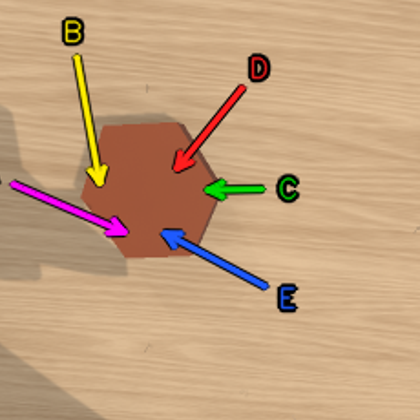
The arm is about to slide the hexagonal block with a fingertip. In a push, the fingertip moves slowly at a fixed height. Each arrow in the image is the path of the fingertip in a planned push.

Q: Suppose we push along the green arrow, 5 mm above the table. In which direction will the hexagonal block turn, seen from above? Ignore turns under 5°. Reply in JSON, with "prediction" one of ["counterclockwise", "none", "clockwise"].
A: {"prediction": "none"}

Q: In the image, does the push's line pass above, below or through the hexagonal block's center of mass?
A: Through it

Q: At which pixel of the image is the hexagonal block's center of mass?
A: (154, 193)

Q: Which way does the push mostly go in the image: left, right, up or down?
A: left
